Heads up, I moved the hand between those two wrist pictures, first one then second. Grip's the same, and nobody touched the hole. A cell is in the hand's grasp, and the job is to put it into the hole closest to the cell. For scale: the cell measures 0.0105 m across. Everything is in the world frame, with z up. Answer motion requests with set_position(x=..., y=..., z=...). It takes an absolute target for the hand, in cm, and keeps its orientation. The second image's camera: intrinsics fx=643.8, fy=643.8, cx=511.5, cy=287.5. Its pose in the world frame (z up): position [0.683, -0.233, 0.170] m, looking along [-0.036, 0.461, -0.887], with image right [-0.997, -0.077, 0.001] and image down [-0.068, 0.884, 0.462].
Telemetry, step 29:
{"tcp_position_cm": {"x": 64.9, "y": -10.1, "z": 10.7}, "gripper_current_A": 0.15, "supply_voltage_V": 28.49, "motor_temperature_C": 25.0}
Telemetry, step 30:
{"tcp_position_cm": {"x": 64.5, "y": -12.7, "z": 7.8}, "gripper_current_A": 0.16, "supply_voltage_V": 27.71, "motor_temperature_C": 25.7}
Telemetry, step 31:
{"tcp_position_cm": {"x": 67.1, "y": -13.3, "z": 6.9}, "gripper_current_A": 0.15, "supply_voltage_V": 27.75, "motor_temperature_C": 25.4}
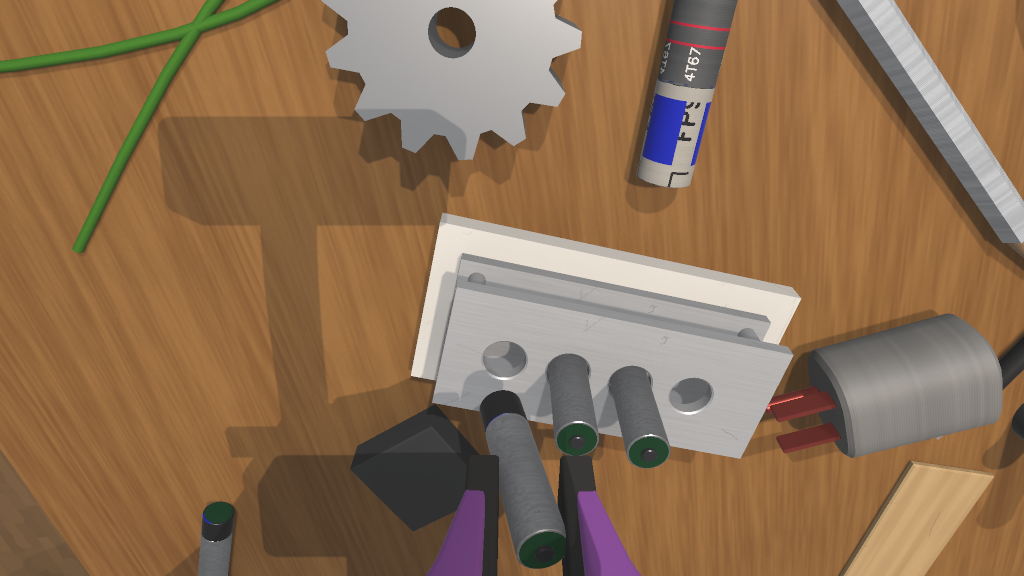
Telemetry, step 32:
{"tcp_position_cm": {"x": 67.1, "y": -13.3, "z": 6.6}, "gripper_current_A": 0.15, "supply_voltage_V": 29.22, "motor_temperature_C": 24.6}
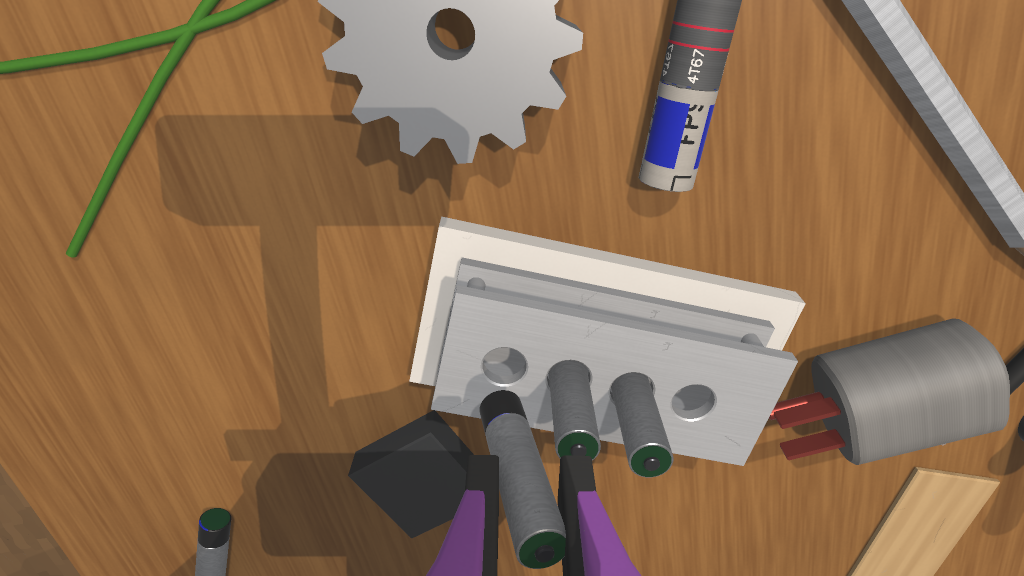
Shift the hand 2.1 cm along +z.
set_position(x=67.1, y=-13.3, z=8.7)

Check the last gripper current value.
0.15 A
